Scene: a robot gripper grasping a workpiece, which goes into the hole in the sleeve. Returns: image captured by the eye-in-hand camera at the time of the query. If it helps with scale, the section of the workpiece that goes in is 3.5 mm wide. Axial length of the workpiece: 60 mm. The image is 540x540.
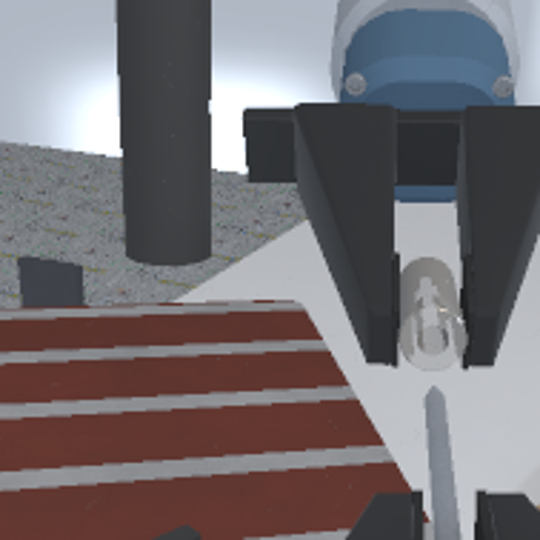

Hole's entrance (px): [433, 340]
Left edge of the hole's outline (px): [417, 342]
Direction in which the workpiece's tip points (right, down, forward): [0.03, -0.44, 0.90]
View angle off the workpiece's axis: 24.8°
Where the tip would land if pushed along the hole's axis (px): [431, 366]

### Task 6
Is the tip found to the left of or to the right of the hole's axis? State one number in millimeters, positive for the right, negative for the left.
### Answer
-0.9

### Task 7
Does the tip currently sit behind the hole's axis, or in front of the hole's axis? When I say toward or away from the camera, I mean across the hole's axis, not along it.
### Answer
Behind

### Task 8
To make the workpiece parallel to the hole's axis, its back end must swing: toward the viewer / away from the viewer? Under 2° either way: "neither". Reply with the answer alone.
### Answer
Toward

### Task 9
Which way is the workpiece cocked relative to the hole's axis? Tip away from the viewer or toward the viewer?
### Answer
Toward
